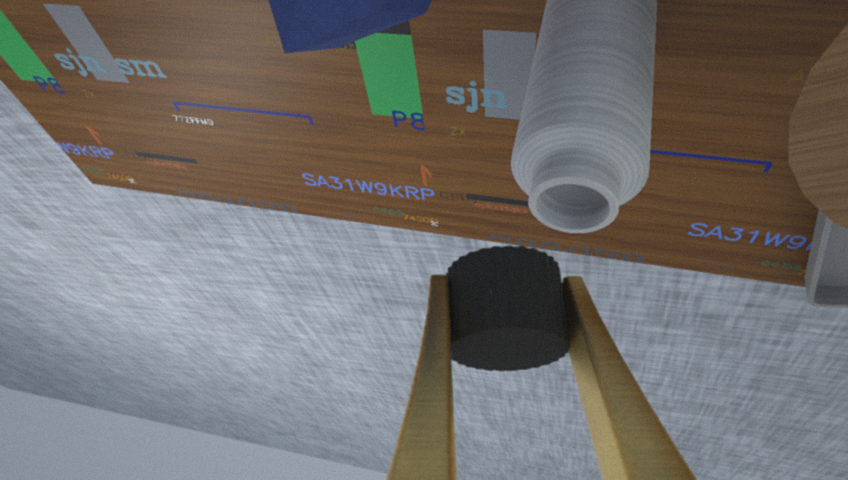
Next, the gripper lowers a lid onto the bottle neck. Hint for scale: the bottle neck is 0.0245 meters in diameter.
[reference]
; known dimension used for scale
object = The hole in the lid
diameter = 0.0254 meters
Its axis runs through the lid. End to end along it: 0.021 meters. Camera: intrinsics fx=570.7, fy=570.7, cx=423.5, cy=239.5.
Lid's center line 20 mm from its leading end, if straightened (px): [487, 344]
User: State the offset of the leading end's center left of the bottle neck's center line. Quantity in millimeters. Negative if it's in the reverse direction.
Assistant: 15
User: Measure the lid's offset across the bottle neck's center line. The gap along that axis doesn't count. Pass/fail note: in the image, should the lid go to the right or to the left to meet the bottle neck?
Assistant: To the right
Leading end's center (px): [502, 274]
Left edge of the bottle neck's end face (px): [530, 201]
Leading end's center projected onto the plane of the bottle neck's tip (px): [518, 196]
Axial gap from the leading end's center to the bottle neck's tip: 26 mm
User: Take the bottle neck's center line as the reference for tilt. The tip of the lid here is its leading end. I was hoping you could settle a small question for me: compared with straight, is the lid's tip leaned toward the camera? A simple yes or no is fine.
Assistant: Yes
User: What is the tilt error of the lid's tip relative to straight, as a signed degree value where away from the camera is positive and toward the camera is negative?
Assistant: -3°
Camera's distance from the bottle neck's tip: 16.5 cm
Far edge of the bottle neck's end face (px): [566, 232]
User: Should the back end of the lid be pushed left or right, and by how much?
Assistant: Left, 14°
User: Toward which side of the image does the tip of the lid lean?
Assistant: Left
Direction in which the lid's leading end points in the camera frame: [0.01, -0.85, 0.52]
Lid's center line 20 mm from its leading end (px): [507, 348]
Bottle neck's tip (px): [572, 207]
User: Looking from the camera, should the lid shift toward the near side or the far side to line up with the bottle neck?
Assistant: Far side
